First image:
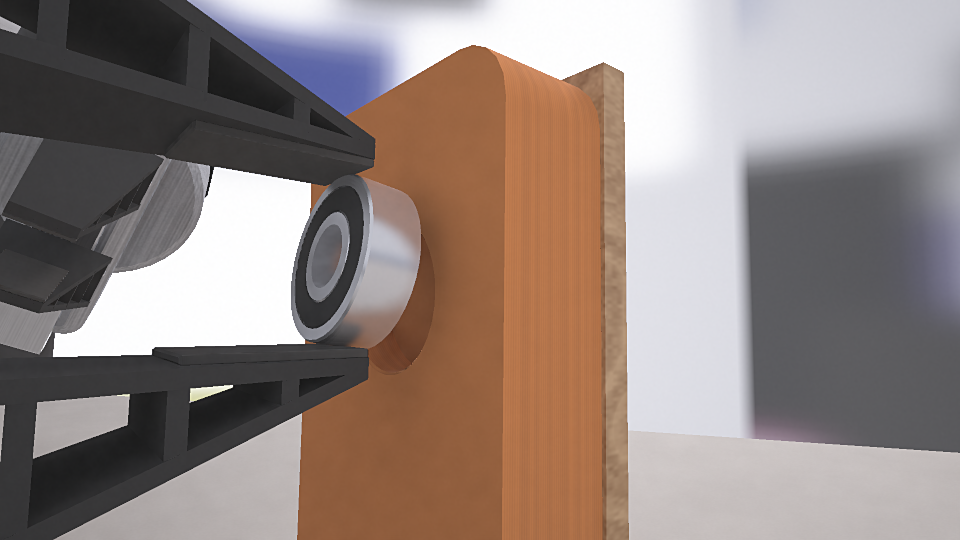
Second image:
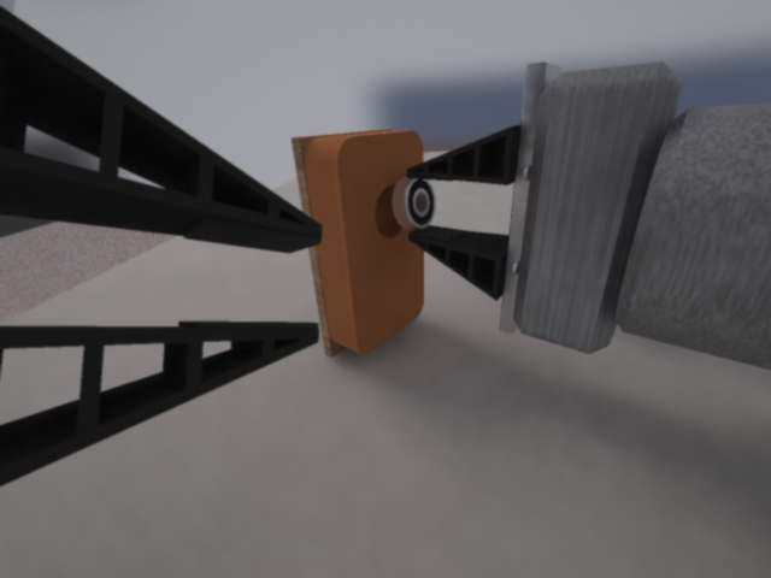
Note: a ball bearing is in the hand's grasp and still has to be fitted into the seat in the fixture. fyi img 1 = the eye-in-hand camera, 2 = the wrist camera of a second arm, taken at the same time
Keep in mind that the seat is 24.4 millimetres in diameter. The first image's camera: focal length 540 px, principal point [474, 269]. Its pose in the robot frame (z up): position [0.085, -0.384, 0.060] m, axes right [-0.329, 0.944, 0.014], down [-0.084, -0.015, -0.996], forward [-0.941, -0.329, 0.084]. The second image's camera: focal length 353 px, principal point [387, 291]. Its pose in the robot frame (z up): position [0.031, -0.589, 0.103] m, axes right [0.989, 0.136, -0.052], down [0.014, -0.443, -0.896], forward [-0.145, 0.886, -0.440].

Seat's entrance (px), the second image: [392, 212]
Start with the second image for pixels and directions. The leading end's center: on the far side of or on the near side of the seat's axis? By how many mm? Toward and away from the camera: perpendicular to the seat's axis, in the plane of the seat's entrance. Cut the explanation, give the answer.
4 mm to the far side
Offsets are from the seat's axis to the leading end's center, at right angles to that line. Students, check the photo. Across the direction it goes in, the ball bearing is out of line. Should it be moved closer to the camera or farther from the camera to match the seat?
Closer
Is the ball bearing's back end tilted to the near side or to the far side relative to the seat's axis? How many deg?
3° to the near side
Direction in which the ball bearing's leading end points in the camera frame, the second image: [-0.76, -0.09, 0.65]
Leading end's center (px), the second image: [408, 203]
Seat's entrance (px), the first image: [388, 294]
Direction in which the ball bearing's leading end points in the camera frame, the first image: [0.76, 0.22, 0.61]
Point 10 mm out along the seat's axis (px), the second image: [409, 214]
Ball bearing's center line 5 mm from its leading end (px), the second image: [417, 202]
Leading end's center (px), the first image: [373, 268]
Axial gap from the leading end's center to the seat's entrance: 6 mm
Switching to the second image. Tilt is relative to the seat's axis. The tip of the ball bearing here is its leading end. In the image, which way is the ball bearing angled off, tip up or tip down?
Tip down
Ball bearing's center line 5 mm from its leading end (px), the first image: [342, 260]
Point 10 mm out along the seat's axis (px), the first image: [329, 292]
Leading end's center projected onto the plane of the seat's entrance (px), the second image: [398, 202]
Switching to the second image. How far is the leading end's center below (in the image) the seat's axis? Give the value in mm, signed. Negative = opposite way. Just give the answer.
-5
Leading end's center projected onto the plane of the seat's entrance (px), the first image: [406, 270]
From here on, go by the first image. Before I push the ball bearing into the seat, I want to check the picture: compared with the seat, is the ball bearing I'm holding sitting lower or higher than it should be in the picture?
higher
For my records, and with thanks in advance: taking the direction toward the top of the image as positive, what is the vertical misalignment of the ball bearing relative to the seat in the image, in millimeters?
+4 mm
